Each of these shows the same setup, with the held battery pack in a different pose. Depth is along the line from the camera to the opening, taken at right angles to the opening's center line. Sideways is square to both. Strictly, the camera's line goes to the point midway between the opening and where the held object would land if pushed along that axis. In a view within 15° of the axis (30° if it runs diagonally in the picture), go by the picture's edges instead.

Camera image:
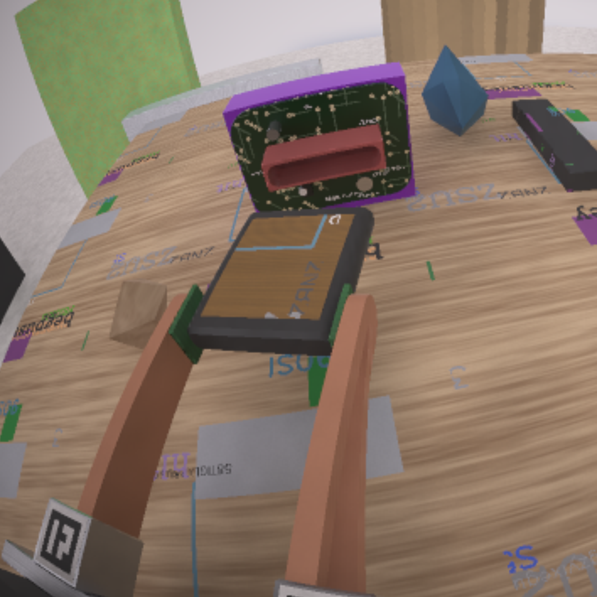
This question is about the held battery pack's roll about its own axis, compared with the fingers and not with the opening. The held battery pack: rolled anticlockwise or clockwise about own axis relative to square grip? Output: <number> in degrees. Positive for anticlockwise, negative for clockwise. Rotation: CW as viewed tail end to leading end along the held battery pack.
0.0
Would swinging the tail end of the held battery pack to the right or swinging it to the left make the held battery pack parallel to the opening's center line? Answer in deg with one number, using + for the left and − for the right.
-15.8

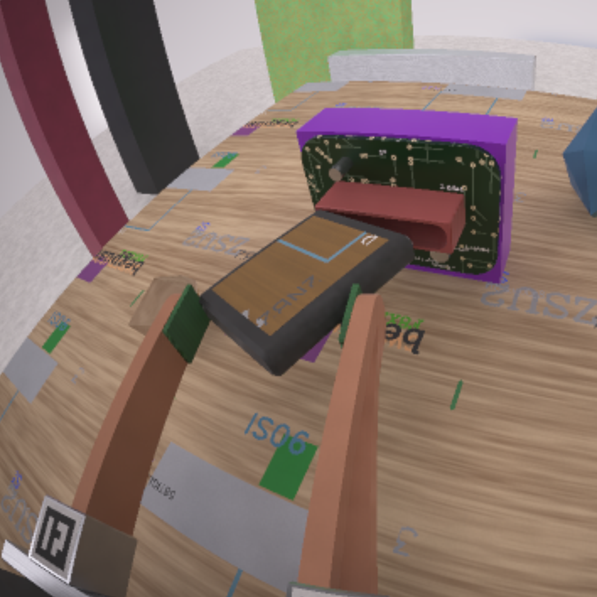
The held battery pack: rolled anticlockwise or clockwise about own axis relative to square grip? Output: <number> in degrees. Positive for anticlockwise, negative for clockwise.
7.6
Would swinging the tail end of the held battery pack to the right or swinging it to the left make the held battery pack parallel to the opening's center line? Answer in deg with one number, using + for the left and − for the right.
-17.3

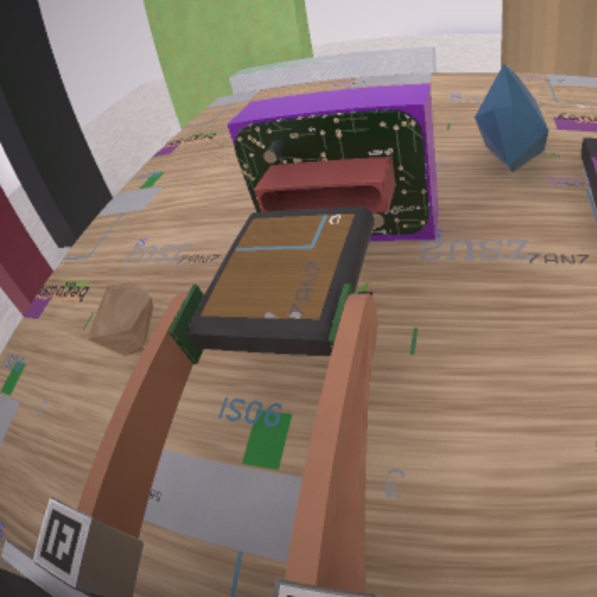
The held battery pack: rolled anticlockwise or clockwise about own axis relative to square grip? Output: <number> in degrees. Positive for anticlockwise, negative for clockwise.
0.0
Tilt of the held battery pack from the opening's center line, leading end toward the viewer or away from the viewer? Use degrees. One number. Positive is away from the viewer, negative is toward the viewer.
0.0
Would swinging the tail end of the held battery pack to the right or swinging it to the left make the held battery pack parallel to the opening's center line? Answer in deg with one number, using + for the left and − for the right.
0.0

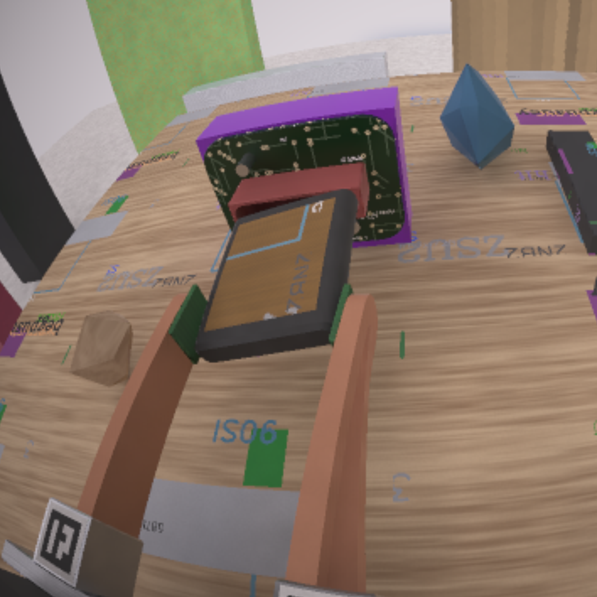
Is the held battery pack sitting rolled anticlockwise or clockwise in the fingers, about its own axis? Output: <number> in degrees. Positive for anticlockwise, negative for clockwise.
9.3
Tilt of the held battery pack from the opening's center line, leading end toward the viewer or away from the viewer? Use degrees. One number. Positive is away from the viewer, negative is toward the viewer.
-4.6
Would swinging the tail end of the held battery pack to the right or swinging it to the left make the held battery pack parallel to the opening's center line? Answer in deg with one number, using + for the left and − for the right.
2.5
